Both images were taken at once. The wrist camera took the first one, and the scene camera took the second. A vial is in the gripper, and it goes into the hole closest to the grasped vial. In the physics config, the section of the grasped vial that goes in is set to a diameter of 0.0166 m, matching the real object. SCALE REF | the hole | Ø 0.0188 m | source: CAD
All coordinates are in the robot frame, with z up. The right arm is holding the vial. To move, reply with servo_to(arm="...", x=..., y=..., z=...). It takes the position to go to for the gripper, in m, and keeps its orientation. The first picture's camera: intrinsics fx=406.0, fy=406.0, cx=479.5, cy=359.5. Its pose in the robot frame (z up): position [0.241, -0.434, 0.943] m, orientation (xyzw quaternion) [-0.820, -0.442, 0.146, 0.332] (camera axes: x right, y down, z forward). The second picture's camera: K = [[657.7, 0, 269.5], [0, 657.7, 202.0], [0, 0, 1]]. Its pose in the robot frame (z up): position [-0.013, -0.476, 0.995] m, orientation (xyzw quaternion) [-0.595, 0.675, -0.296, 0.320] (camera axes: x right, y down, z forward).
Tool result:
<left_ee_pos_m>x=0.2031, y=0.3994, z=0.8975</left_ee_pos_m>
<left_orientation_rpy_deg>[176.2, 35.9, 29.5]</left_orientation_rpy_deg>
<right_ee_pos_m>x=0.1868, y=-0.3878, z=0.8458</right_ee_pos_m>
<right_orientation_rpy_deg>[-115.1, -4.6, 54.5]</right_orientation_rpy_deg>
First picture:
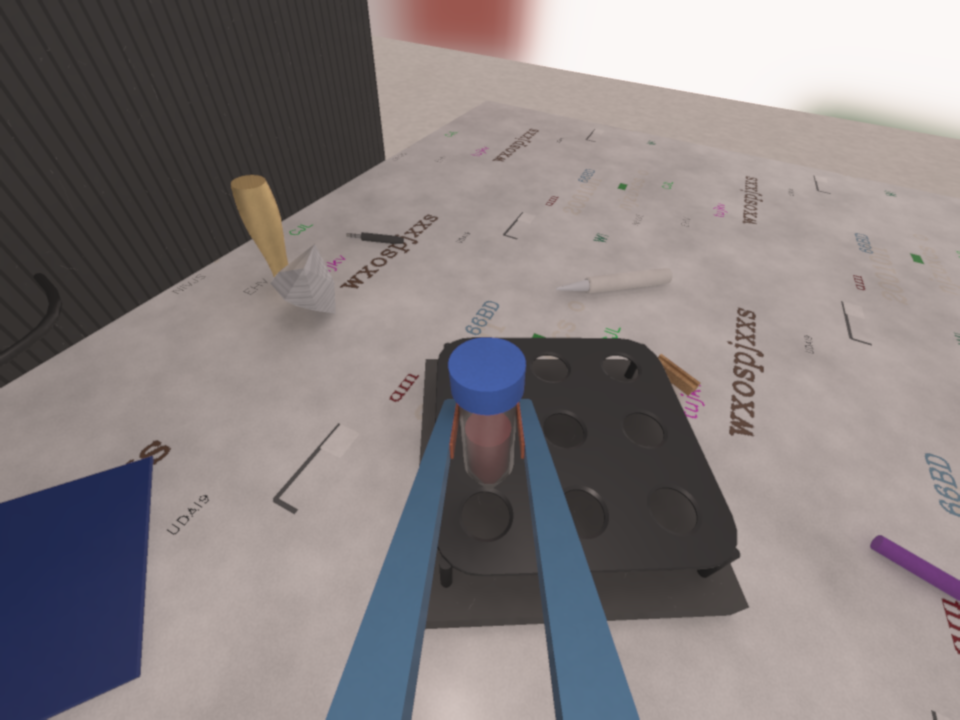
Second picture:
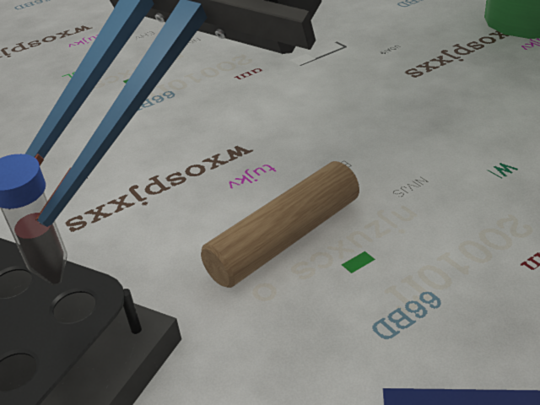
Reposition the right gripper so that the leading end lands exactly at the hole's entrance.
servo_to(arm="right", x=0.1897, y=-0.3899, z=0.8279)
